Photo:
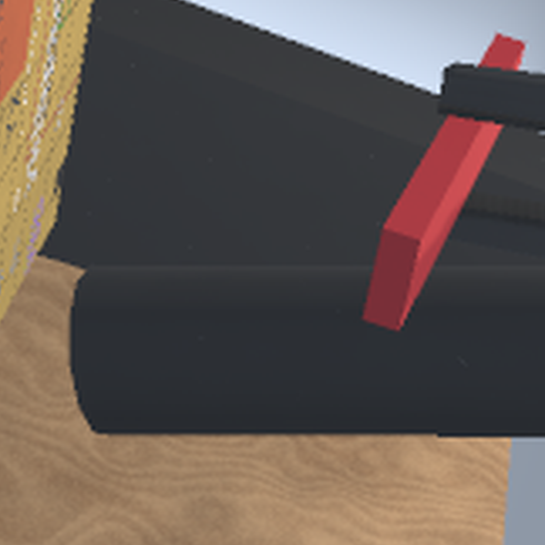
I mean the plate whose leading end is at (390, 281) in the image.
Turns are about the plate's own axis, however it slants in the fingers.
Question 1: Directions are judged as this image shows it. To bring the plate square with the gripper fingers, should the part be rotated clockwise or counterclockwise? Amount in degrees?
Counterclockwise, 6 degrees
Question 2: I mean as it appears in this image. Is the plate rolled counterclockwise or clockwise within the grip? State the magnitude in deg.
Clockwise, 6 degrees
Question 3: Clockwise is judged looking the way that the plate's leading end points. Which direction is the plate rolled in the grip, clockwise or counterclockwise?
Counterclockwise
